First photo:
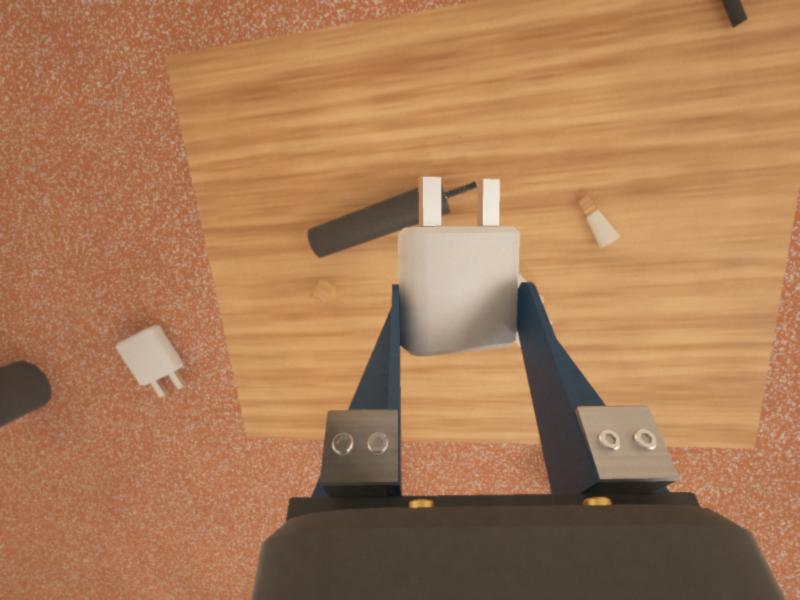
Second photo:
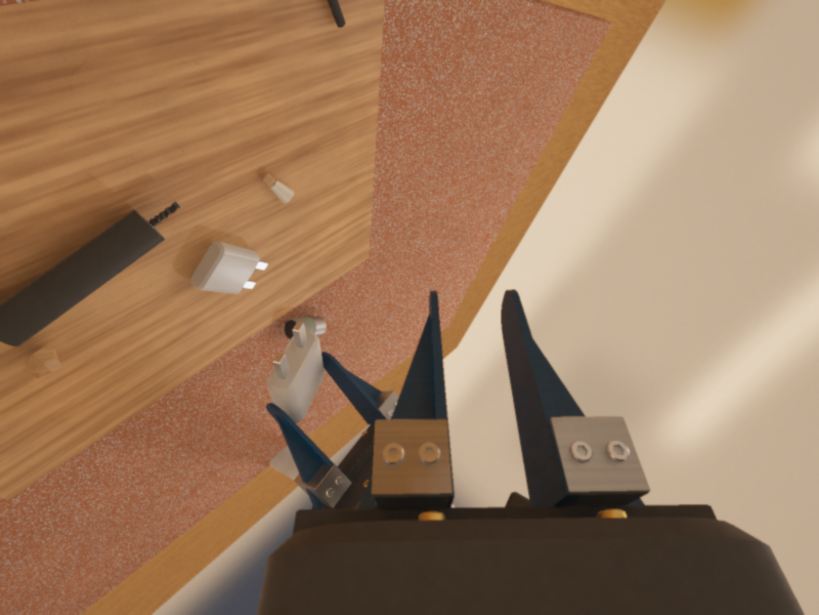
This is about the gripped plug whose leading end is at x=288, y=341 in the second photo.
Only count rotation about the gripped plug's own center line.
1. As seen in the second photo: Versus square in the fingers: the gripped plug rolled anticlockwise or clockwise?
Anticlockwise
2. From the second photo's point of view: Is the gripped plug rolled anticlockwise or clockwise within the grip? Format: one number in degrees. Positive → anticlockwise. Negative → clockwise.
18
